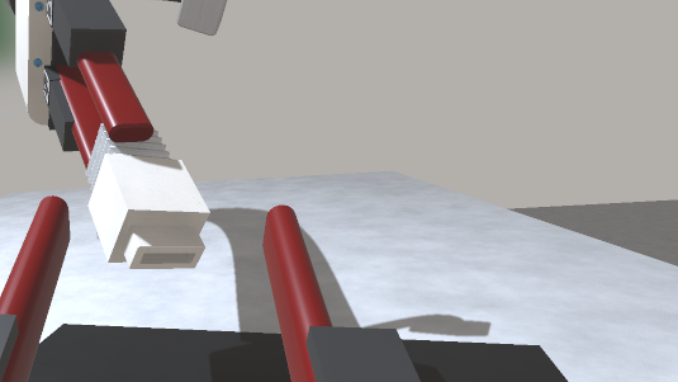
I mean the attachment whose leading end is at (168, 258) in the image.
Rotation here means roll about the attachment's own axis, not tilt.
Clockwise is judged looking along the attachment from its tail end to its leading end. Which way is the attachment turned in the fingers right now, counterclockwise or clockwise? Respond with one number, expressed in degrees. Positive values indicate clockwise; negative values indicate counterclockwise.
-10

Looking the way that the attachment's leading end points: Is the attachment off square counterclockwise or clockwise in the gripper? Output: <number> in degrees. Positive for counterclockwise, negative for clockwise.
10

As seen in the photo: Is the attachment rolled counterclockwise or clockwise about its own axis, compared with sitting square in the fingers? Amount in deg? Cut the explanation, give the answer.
clockwise, 10 deg

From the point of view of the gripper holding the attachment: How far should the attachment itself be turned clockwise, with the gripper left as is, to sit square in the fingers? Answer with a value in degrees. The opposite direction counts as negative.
10
